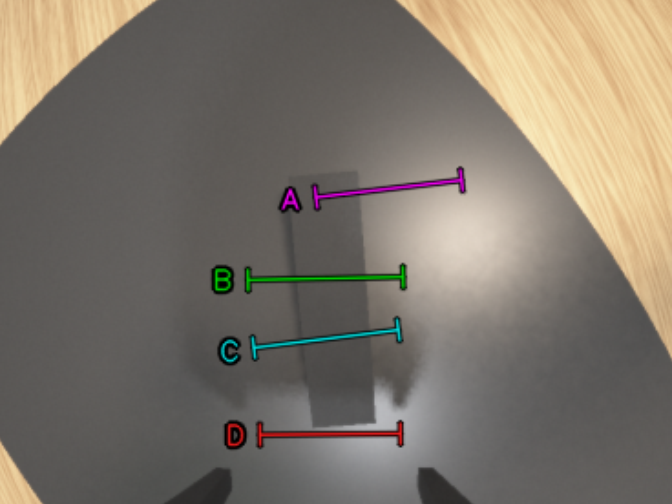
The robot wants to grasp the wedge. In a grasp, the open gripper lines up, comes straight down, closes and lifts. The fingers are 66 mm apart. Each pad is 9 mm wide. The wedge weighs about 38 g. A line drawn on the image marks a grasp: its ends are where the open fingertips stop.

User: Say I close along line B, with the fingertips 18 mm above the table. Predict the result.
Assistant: The fingers miss it, and close on air.
